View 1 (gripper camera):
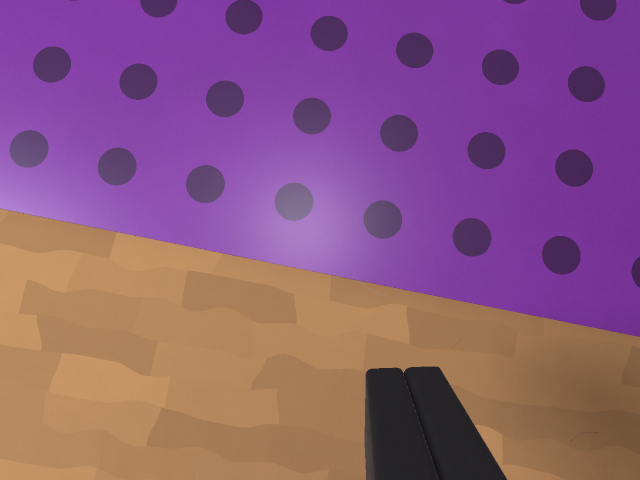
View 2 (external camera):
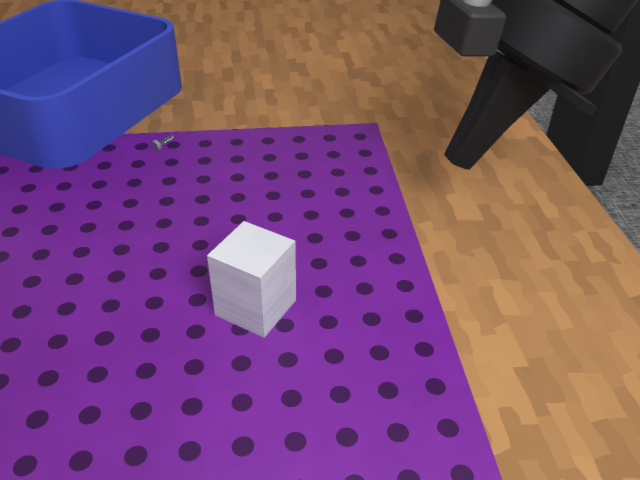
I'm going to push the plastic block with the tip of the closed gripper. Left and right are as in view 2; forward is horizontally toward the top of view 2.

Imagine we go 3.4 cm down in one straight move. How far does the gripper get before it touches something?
All the way
